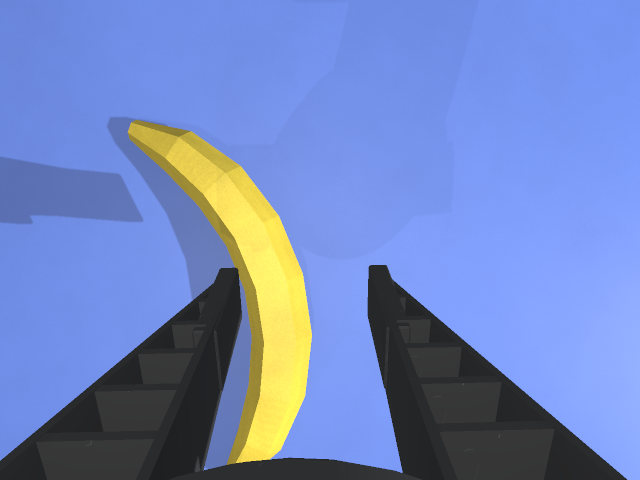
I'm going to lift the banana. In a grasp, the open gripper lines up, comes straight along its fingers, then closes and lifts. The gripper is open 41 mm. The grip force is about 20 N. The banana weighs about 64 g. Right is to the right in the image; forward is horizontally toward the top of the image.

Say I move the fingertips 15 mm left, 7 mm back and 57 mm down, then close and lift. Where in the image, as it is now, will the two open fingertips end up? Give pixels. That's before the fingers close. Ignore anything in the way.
(226, 291) and (319, 289)

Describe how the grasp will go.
It's held firmly, and lifts cleanly.
